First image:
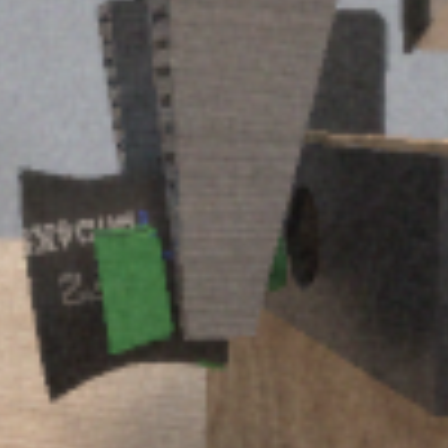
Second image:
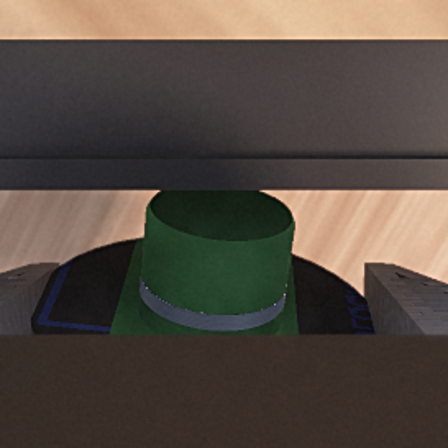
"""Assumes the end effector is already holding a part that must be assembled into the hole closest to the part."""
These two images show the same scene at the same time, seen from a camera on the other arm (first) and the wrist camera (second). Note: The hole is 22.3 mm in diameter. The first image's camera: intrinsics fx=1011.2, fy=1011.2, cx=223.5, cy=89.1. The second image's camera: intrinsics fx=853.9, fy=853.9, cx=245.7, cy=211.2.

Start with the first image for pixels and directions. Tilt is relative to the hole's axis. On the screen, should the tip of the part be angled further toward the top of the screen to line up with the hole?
No
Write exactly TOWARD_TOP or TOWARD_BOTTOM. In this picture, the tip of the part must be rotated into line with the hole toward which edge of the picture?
TOWARD_BOTTOM
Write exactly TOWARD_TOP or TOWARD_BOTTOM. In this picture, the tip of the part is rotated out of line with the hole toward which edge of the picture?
TOWARD_TOP
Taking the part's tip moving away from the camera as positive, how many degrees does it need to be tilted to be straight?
8°
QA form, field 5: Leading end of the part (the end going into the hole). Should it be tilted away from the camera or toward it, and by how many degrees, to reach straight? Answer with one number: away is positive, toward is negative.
8°
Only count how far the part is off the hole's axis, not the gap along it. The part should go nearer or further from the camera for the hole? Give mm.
Further, 2.9 mm.
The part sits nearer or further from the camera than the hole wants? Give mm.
Nearer, 2.9 mm.
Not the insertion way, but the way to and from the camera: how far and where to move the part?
2.9 mm farther from the camera
